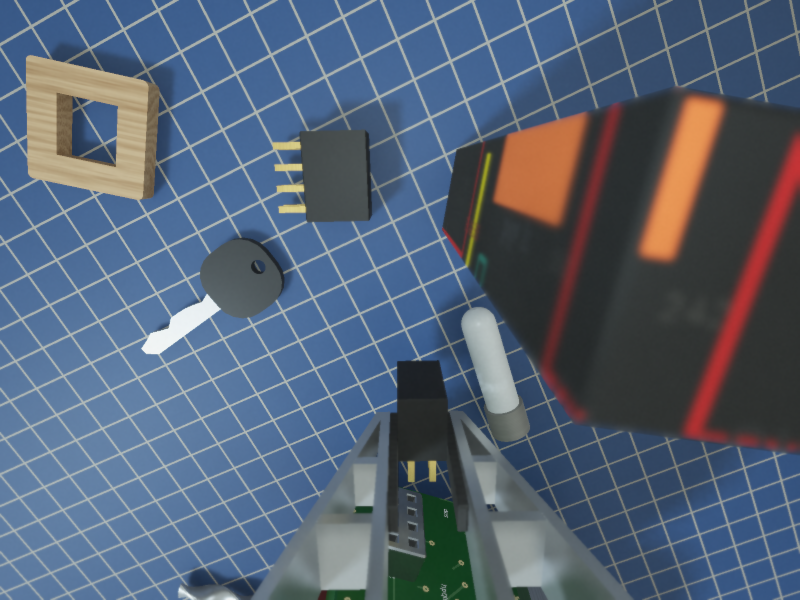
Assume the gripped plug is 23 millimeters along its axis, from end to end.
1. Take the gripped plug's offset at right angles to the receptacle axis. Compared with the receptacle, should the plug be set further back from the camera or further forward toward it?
Further forward
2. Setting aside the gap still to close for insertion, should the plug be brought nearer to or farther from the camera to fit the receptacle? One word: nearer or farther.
nearer
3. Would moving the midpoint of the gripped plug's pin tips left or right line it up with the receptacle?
Right
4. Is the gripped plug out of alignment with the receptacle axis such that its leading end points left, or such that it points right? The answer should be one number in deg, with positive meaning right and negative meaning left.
19
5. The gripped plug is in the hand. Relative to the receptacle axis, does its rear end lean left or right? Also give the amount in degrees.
Left, 19°
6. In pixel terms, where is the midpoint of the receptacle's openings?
(403,516)
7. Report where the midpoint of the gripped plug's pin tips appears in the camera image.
(420,459)
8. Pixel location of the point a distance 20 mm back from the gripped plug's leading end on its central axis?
(420,389)
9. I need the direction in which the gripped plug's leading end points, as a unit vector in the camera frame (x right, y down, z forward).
[0.02, 0.96, 0.28]
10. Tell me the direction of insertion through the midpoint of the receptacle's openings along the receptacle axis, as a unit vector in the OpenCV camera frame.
[-0.32, 0.91, 0.27]
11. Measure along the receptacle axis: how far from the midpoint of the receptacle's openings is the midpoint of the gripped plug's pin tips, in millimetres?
15 mm
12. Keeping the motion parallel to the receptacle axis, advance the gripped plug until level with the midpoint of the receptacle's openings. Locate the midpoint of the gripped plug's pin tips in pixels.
(402,505)
